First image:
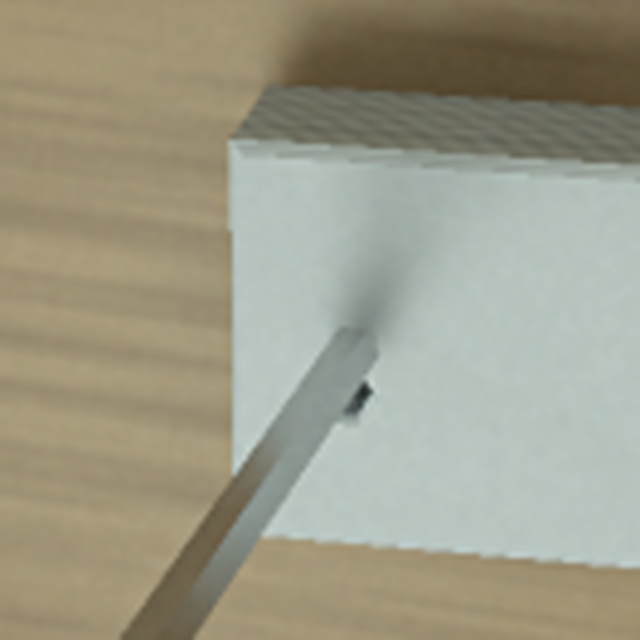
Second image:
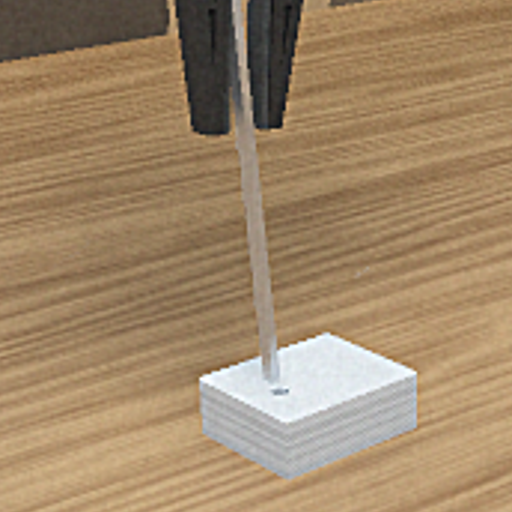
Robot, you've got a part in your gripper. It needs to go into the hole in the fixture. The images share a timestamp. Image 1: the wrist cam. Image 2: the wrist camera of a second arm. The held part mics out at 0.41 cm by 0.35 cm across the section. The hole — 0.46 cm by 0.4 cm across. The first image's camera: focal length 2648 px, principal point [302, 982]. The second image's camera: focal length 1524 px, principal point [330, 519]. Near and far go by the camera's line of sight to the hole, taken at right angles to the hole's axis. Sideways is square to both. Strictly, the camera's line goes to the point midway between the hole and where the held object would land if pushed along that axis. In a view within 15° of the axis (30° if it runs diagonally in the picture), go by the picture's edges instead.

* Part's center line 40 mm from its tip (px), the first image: [182, 602]
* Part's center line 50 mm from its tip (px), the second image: [247, 154]
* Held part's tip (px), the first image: [353, 351]
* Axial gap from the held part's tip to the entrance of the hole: 1.3 mm
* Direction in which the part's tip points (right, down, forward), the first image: [0.27, -0.56, 0.78]
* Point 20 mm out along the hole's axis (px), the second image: [276, 301]
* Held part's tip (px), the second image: [271, 377]
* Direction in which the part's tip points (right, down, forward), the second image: [0.08, 0.83, 0.55]
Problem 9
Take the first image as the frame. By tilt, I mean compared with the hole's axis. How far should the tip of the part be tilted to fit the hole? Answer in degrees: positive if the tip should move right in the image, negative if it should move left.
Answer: -5°
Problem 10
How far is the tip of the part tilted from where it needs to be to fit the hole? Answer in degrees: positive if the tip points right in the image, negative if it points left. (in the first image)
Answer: +5°
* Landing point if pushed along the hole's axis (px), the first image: [356, 344]
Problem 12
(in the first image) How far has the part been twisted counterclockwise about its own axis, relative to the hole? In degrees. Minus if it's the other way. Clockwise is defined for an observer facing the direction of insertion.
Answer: 0
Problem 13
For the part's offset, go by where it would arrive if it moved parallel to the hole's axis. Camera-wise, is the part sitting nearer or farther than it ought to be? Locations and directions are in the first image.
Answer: nearer
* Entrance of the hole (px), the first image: [341, 392]
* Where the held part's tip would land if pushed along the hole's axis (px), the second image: [272, 383]
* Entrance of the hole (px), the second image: [279, 390]
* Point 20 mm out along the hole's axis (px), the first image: [291, 506]
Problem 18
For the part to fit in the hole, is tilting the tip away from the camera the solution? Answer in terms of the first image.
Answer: Yes
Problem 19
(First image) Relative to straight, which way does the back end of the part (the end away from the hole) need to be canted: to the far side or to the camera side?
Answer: Camera side
